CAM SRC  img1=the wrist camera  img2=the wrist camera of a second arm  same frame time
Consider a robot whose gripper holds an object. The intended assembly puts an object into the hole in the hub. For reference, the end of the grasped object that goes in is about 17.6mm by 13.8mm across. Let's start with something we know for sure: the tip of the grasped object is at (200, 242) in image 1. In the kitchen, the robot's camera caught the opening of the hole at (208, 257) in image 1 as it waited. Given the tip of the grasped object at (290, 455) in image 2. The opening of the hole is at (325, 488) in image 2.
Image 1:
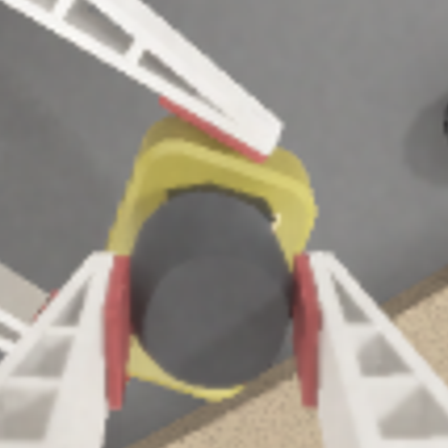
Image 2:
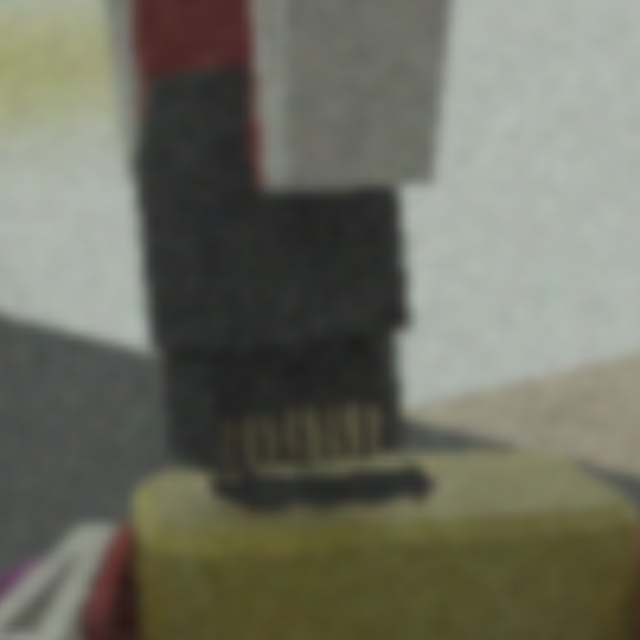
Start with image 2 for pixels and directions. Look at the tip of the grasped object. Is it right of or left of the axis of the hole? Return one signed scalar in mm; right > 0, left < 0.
-2.6
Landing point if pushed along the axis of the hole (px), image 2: (292, 496)
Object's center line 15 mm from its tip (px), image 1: (207, 280)
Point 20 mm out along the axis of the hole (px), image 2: (317, 231)
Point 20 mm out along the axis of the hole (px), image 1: (208, 314)
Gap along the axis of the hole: 3.2 mm
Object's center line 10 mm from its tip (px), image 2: (278, 324)

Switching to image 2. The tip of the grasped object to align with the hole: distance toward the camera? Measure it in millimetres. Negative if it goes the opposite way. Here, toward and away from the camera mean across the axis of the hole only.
-2.5
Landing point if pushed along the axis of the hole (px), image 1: (200, 234)

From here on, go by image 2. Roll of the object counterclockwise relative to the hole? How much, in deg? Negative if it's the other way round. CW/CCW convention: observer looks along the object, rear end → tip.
2
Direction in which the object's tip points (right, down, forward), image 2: [0.09, 0.99, 0.06]
